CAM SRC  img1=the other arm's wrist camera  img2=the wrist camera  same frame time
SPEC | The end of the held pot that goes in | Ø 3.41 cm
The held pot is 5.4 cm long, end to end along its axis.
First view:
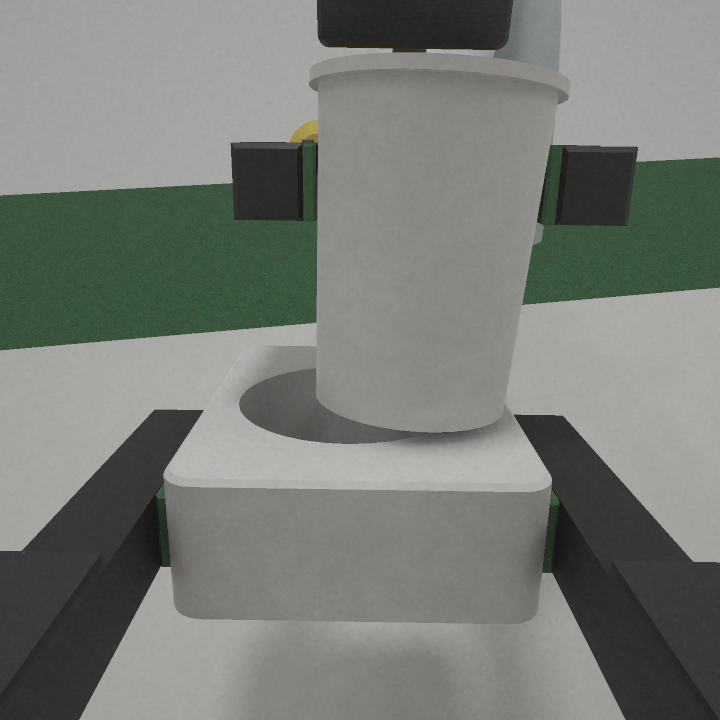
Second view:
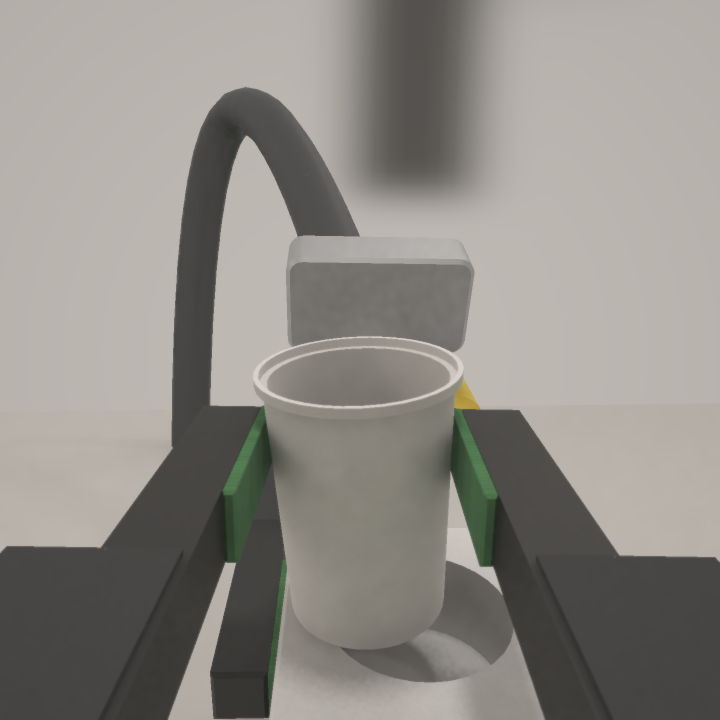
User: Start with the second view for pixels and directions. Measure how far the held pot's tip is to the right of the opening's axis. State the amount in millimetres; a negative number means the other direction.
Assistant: -11.4

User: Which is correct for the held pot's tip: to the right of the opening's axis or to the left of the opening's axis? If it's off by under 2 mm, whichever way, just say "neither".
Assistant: left

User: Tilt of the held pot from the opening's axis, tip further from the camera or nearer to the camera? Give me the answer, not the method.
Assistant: further

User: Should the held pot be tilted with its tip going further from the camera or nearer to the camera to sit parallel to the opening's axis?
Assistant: nearer

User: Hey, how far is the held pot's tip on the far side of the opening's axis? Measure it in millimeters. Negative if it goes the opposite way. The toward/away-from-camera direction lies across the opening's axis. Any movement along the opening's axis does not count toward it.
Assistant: 2.7

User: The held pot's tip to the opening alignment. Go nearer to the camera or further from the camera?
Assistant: nearer

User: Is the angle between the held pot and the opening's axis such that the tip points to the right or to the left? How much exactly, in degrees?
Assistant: right, 3 degrees
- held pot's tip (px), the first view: (408, 397)
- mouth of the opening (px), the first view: (349, 398)
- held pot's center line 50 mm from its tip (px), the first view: (434, 107)
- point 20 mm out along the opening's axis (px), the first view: (350, 295)
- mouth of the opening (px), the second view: (418, 609)
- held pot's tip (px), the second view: (367, 592)
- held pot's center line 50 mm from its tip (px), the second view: (358, 386)
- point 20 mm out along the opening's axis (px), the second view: (421, 530)
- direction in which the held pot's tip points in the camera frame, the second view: [0.04, 0.95, 0.31]
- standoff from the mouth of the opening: 1.8 mm
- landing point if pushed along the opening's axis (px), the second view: (367, 599)
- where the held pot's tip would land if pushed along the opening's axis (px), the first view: (408, 407)

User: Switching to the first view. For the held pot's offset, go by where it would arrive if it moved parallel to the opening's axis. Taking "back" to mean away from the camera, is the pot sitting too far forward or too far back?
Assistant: too far forward

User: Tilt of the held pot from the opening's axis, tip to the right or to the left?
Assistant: left
